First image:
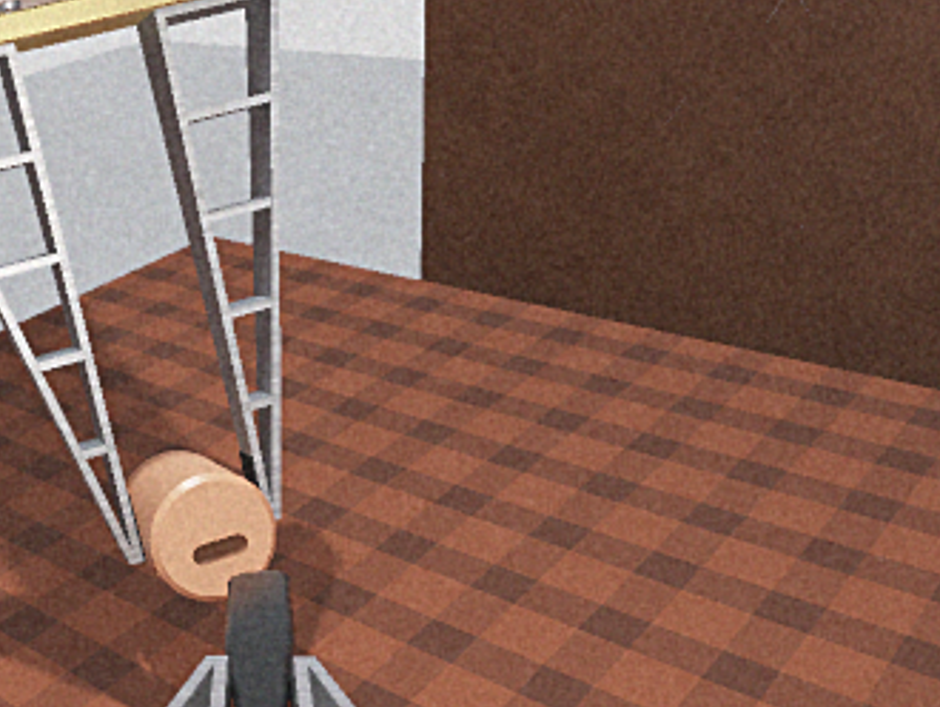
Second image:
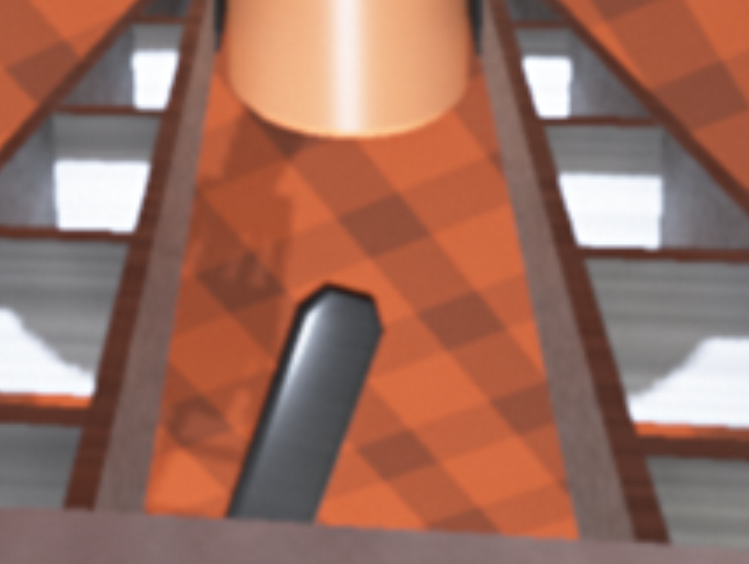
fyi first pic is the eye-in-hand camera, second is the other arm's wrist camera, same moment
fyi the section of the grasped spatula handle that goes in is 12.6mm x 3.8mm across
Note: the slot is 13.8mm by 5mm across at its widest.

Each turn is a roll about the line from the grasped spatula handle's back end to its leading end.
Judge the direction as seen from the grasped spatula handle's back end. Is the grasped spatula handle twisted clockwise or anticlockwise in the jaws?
anticlockwise
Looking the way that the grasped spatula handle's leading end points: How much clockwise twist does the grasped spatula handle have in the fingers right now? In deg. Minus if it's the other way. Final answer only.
-5
